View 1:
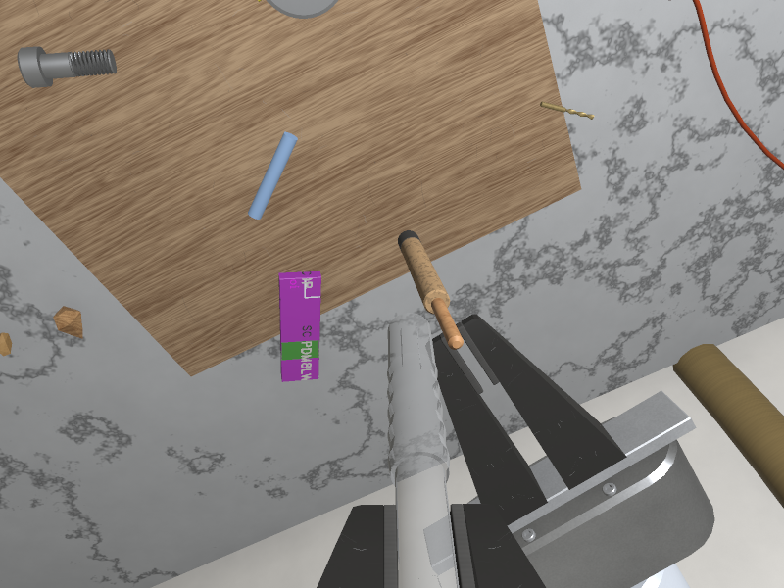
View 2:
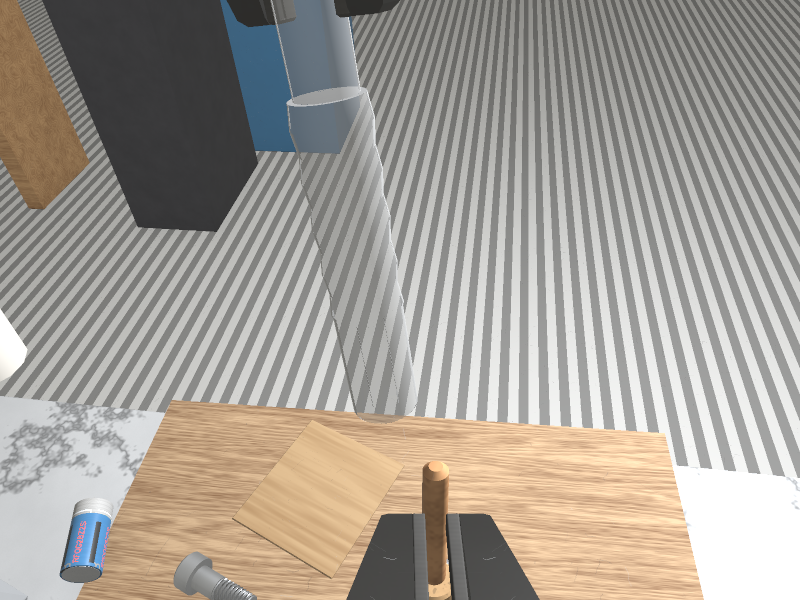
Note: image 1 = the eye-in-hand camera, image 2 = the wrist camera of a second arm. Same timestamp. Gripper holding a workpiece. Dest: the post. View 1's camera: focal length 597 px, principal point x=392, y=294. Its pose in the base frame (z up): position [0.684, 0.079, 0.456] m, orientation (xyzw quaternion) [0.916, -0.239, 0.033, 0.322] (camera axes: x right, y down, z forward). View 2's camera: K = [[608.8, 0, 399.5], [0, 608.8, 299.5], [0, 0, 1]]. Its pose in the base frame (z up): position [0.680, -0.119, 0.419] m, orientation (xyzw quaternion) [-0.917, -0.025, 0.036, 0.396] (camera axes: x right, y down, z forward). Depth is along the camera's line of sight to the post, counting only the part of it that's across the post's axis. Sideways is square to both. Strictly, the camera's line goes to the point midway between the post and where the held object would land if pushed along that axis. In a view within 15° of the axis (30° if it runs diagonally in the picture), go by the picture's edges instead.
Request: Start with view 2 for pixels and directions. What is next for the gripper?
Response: Tilt the workpiece's rear end 7 deg to the right, pivoting on its leading end. Shift the workpiece 9.7 mm to the right and 14.7 mm toward the viewer. Then slide it straight on.
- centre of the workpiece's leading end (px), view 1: x=409, y=331
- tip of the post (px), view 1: x=456, y=344
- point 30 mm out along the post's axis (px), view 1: x=480, y=395
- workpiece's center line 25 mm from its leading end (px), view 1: x=412, y=377
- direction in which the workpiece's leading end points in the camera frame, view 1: [-0.01, -0.45, 0.89]
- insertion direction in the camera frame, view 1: [-0.12, -0.40, 0.91]
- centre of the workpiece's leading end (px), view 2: x=385, y=402
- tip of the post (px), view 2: x=435, y=466
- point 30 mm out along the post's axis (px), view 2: x=438, y=332
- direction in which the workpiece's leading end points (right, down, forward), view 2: [0.14, 0.86, 0.48]
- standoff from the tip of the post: 3.2 mm
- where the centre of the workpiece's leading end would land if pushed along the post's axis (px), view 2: x=386, y=414
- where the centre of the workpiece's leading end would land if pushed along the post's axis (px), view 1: x=407, y=326
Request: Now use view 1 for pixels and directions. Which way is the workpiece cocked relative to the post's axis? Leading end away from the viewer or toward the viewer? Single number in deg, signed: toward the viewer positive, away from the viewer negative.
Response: 1
